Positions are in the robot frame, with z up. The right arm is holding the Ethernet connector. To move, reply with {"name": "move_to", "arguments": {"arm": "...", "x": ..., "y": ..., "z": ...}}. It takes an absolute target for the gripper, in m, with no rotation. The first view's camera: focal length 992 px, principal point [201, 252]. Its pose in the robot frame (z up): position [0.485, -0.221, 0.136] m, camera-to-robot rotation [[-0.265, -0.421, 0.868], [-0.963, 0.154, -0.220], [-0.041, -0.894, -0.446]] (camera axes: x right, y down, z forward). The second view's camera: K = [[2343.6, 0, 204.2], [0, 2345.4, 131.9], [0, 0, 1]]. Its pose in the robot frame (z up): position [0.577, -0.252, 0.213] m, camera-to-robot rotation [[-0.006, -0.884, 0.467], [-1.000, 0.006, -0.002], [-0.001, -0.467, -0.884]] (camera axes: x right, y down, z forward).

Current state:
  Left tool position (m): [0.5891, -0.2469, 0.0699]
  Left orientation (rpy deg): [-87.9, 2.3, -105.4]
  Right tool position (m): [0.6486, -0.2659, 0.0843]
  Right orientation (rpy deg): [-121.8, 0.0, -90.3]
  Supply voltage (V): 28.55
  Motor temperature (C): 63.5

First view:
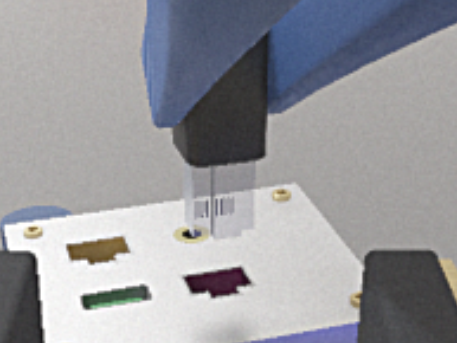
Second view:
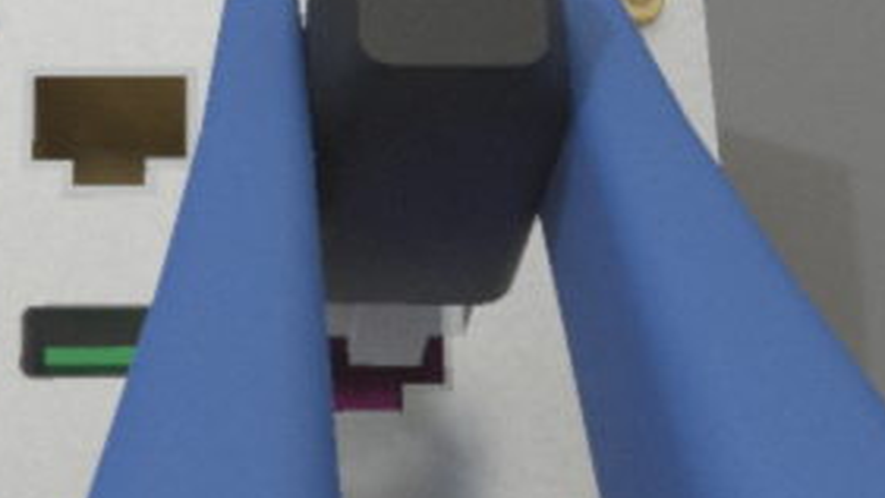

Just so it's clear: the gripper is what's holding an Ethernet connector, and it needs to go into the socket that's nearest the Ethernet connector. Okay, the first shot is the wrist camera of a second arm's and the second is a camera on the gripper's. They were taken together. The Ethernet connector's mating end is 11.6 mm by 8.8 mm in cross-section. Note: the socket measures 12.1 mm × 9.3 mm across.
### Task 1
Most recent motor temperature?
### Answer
63.5 C
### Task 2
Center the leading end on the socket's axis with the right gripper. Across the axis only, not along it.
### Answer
{"name": "move_to", "arguments": {"arm": "right", "x": 0.6492, "y": -0.2655, "z": 0.0843}}
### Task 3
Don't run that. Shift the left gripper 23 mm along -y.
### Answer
{"name": "move_to", "arguments": {"arm": "left", "x": 0.5891, "y": -0.2699, "z": 0.0699}}
